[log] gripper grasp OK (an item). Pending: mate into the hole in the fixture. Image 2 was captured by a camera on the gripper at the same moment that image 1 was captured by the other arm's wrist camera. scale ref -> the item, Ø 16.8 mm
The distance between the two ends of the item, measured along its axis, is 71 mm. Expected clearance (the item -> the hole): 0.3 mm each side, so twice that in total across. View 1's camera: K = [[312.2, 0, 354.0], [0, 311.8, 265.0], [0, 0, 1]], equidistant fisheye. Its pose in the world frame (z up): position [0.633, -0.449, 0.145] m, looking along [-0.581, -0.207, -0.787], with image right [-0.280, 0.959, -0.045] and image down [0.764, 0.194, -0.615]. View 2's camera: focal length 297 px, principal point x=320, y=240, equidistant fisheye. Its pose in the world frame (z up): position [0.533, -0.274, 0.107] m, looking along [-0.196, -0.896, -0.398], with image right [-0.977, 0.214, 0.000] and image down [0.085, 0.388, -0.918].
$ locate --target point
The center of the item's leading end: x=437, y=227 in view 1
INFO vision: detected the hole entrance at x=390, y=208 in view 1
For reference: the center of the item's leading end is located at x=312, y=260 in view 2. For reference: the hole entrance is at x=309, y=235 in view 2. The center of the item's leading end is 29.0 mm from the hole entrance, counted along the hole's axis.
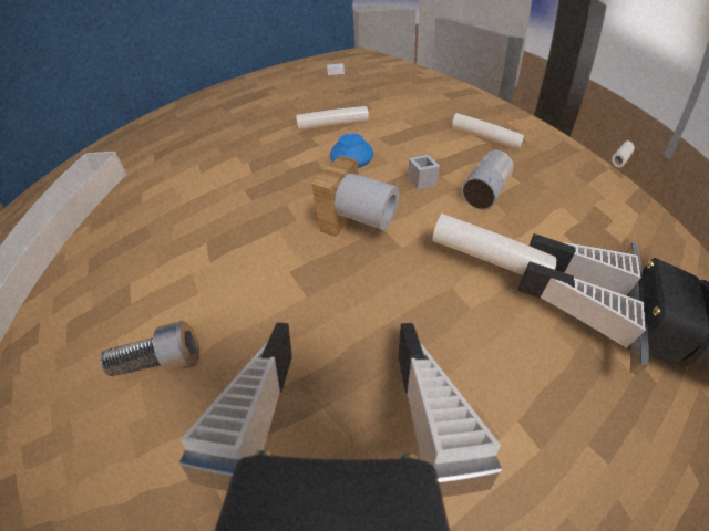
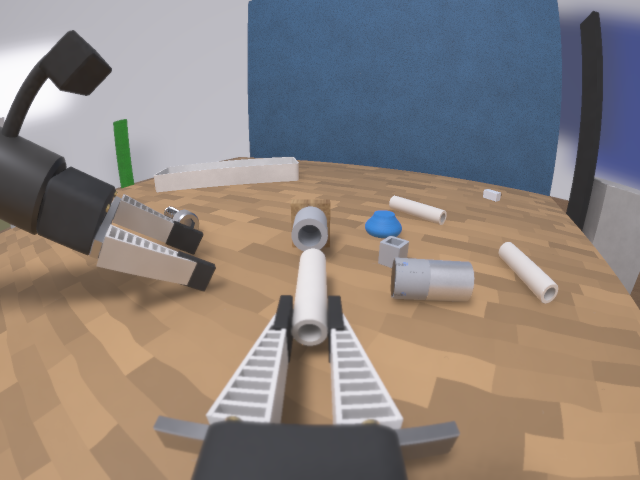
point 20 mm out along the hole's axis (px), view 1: x=422, y=219
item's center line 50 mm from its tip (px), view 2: x=310, y=305
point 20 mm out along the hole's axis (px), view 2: x=308, y=247
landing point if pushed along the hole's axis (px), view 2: x=313, y=242
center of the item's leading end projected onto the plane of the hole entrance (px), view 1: x=391, y=211
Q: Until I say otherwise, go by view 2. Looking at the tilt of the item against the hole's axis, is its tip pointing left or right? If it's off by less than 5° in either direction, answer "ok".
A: ok
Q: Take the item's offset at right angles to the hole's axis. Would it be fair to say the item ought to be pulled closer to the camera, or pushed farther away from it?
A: pulled
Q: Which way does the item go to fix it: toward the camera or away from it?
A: Toward the camera, 5 mm.
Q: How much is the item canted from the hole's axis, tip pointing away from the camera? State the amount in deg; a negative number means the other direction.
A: 0
